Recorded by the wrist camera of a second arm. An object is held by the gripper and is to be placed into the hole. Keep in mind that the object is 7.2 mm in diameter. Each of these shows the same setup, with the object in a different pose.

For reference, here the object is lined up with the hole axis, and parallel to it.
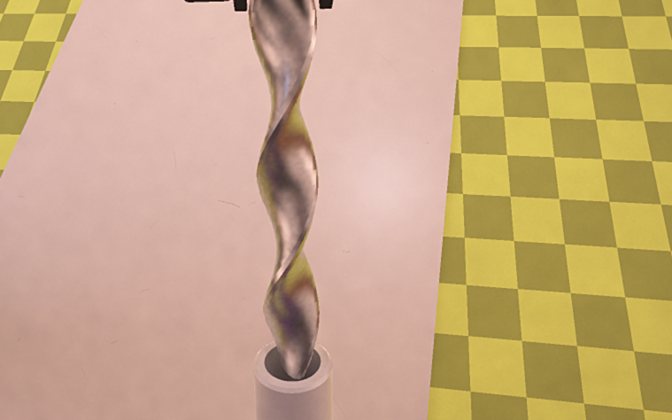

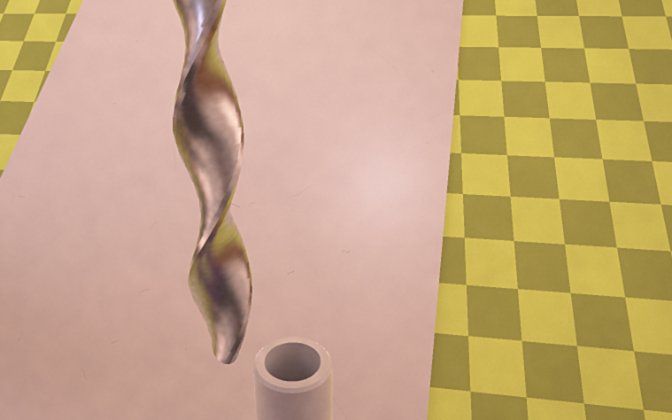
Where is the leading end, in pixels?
[225, 344]
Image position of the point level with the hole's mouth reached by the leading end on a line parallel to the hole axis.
[228, 390]
